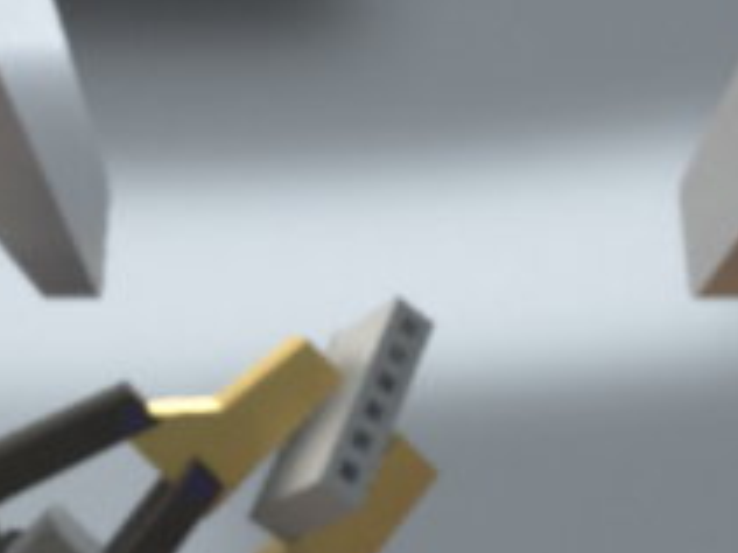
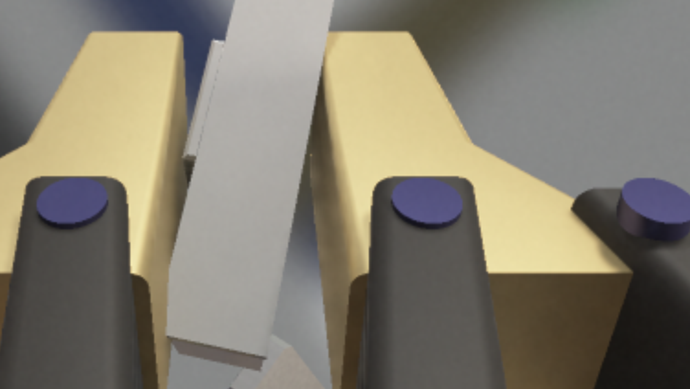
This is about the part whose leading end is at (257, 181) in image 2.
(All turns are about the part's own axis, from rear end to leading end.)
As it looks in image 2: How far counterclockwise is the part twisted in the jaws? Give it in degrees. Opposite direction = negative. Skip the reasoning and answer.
-11.6
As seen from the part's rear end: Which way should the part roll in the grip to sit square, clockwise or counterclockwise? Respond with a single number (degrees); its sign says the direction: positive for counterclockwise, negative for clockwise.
11.6
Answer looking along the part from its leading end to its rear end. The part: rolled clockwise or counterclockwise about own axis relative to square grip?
Counterclockwise
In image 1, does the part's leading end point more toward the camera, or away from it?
Toward
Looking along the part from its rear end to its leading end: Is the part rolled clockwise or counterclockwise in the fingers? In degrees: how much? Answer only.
Clockwise, 11.6°
